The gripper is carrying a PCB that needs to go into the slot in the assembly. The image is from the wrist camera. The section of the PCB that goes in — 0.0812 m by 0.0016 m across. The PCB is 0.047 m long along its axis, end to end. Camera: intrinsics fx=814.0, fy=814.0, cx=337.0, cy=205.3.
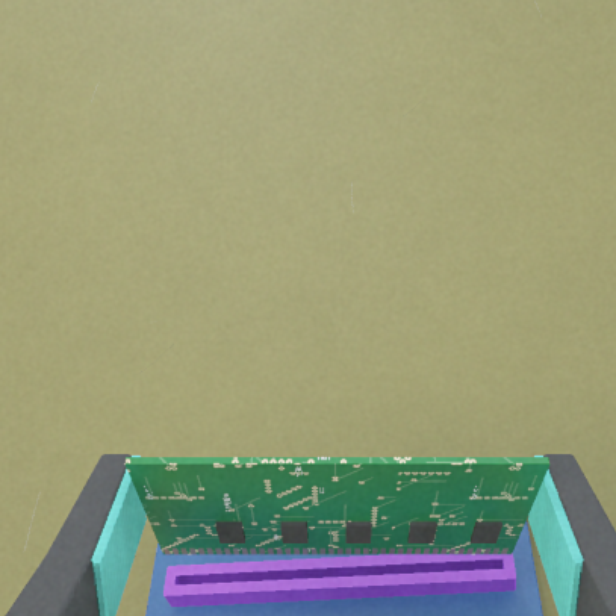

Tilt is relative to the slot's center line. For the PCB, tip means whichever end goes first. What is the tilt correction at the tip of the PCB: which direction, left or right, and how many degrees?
Right, 6°
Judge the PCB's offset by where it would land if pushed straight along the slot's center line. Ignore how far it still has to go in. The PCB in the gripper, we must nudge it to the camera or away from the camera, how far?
Away from the camera, 2.0 mm.
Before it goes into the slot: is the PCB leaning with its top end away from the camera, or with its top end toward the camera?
toward
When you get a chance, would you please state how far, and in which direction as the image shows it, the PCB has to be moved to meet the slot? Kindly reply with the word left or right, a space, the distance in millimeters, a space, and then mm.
left 1.6 mm
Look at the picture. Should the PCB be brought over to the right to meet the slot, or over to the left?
left
